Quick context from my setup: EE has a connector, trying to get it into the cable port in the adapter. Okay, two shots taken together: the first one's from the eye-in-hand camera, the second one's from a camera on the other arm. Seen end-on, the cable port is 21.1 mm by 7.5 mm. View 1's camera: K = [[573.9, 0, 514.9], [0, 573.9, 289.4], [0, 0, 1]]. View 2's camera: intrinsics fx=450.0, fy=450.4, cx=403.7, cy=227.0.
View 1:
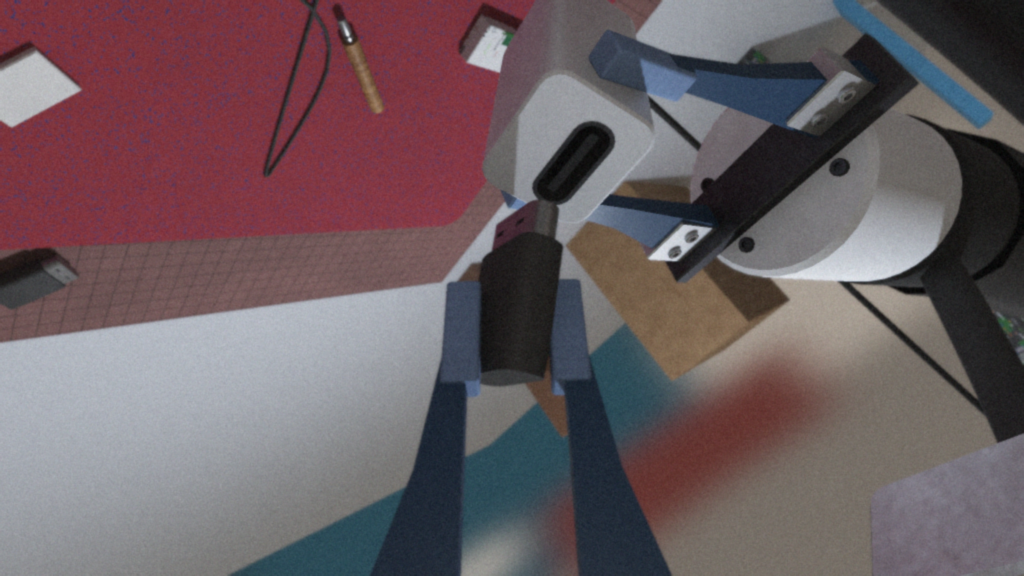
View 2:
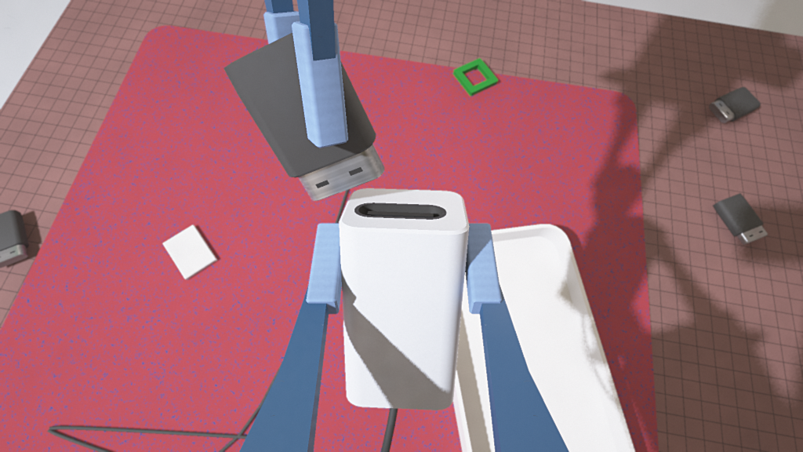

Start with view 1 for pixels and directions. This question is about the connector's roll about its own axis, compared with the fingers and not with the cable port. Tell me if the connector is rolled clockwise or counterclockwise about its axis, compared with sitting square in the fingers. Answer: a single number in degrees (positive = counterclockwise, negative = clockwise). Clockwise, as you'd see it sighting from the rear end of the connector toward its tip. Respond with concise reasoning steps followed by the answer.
Across its tip, its midline runs from [512, 212] to [539, 223]
Square in the fingers, that would run from [510, 215] to [542, 219]
So it's rolled about 29° clockwise
Answer: -29
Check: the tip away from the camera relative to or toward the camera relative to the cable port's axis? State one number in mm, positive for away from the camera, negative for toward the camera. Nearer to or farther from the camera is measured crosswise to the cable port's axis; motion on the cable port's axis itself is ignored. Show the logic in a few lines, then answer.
View 1: tip at [526, 217], cable port at [572, 165]
View 2: tip at [347, 184], cable port at [400, 210]
Let g be the gap along the axis, d the offset away from view 1's camera, and s the offset to the right in view 1
s ≈ -9.4 mm
In view 1 it looks 11.0 mm out along the axis: 0.55 g + 0.83 d + 0.06 s = 11.0
In view 2 it looks 6.5 mm out along the axis: 0.92 g - 0.19 d - 0.34 s = 6.5
Solving: g = 5.7 mm, d = 10.2 mm
Answer: 10.2
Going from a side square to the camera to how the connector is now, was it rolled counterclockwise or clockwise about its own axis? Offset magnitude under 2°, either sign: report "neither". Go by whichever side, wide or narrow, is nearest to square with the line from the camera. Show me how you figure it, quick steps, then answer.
Across its tip, its midline runs from [512, 212] to [539, 223]
Square to the camera, that would run from [510, 215] to [542, 220]
So it's rolled about 26° clockwise
Answer: Clockwise
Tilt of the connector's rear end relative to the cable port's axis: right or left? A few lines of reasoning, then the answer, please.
Tip at [526, 217]
30 mm back along its center line: [505, 349]
If it were straight, that would be at [517, 320]
The difference has a component of 14.2 px left
At about 5.14 px/mm, that's 14.2 / 5.14 = 2.8 mm
Its rear end leans asin(2.8 / 30) = 5° that way, so its tip points right
Answer: Left
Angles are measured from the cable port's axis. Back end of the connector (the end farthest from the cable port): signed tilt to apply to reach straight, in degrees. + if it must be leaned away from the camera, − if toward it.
-25°
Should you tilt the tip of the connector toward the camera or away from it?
away
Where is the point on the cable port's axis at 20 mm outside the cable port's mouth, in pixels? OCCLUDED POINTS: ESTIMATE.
[572, 225]
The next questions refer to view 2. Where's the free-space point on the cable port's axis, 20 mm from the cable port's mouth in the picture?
[401, 131]
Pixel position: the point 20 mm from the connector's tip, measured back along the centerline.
[308, 112]
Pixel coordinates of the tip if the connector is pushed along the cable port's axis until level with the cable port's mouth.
[348, 204]
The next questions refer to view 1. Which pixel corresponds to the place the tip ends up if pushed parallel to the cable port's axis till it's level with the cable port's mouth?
[527, 202]
